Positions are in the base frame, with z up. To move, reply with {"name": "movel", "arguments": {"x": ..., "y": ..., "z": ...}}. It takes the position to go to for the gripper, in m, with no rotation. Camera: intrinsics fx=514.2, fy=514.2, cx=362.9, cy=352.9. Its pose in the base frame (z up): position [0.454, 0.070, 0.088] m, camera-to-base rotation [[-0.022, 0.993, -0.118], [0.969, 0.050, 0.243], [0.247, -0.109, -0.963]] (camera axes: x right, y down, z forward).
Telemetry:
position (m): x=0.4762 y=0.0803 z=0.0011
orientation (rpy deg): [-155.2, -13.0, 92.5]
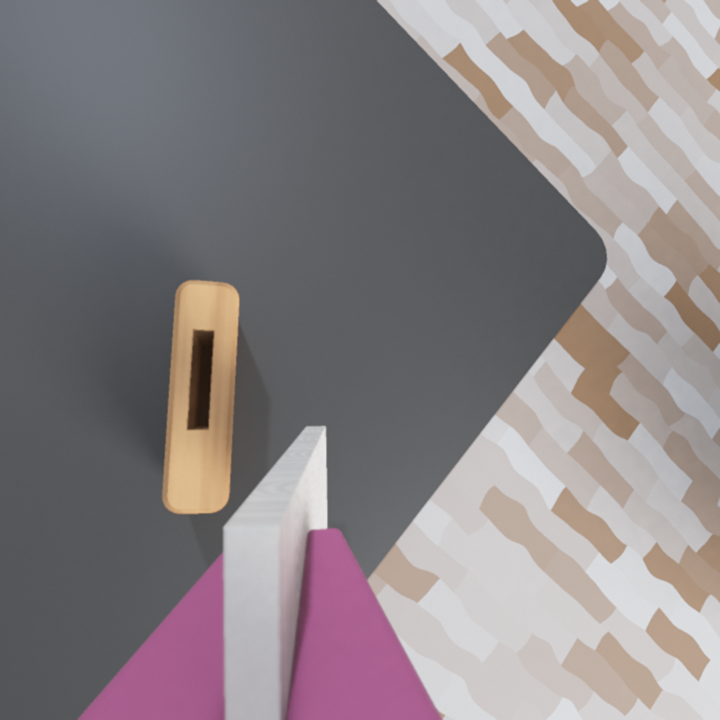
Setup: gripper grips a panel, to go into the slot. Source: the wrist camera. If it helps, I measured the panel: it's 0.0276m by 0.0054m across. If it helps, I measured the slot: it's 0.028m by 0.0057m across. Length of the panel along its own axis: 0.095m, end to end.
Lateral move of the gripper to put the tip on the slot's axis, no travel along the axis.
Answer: {"name": "movel", "arguments": {"x": 0.4501, "y": 0.0474, "z": 0.0011}}
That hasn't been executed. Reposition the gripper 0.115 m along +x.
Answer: {"name": "movel", "arguments": {"x": 0.5912, "y": 0.0803, "z": 0.0011}}
